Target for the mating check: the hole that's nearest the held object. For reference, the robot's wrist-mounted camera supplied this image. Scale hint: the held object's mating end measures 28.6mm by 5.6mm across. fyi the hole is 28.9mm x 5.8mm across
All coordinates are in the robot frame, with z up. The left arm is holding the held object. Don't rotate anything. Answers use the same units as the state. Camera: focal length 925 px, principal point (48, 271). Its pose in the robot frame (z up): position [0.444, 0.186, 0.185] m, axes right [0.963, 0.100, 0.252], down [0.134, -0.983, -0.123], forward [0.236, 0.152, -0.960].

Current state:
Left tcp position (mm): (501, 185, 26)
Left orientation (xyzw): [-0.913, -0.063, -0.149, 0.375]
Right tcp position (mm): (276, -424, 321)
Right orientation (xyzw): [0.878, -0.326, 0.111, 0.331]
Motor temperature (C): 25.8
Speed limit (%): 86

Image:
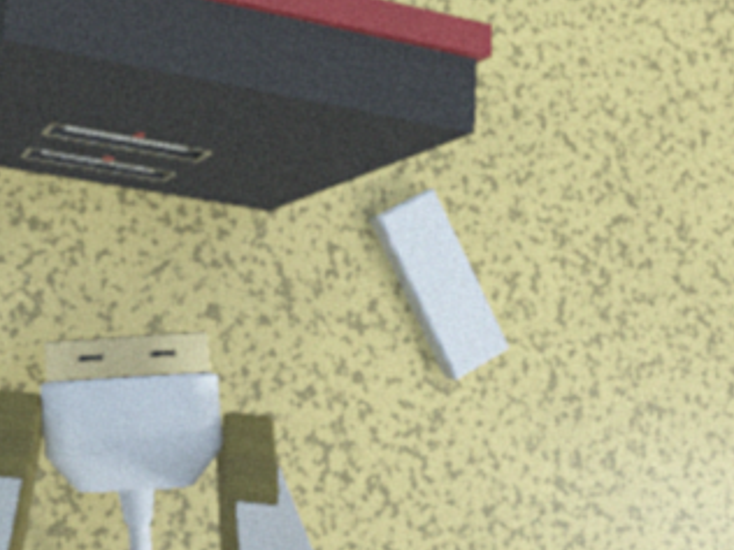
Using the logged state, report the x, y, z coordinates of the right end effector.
(276, -424, 321)
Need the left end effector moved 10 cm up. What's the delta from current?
(0, 0, 100)
